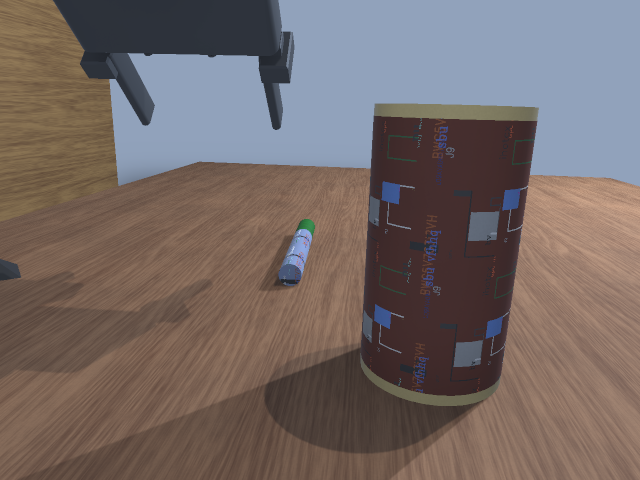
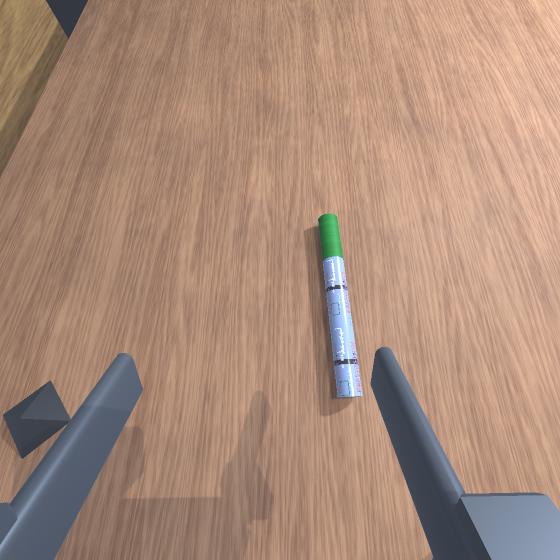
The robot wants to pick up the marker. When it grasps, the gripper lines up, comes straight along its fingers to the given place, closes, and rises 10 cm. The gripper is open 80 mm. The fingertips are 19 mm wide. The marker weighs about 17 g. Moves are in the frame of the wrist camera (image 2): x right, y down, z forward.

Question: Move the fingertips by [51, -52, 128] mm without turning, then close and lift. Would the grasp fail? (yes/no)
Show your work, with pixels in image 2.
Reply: Open fingertips: [282, 253] and [385, 251]
Their height above the table: 14 mm
Way in: clear.
The fingers overlap it by 14 mm from their tips.
Width at the pads: 14 mm
Once gripped, the pads press on it about 10° from head-on.
Weight: about 17 g
Center of mass: [337, 296]
The pads can hold that.
Answer: no

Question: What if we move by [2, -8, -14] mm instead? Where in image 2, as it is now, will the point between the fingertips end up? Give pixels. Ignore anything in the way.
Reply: [257, 356]

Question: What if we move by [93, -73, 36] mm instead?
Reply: [461, 190]

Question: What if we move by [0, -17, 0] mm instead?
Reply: [255, 320]

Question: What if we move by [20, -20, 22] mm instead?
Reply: [308, 305]
